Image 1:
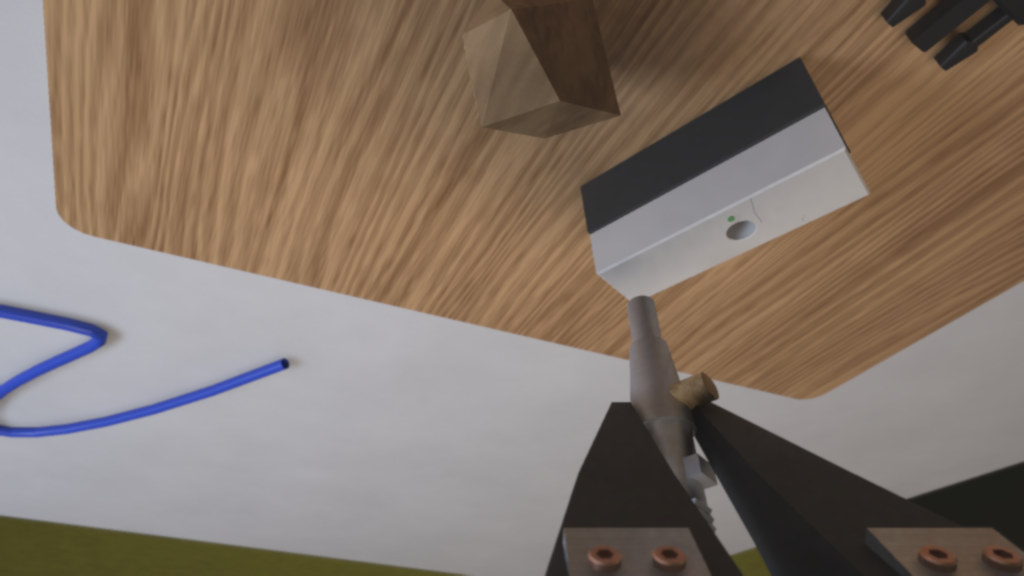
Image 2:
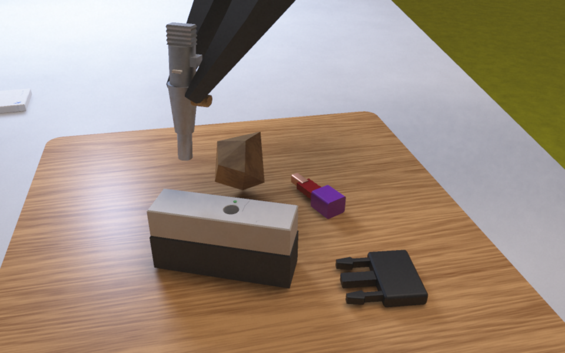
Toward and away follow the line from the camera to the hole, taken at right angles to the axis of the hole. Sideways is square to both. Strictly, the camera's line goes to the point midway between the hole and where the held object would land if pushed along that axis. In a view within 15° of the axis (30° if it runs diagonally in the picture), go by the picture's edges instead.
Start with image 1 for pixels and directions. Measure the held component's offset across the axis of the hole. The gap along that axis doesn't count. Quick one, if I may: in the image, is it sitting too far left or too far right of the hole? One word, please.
left
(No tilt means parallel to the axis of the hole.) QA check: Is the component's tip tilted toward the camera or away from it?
The tip is tilted 6.1° away from the camera.
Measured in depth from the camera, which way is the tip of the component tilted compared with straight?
Away from the camera
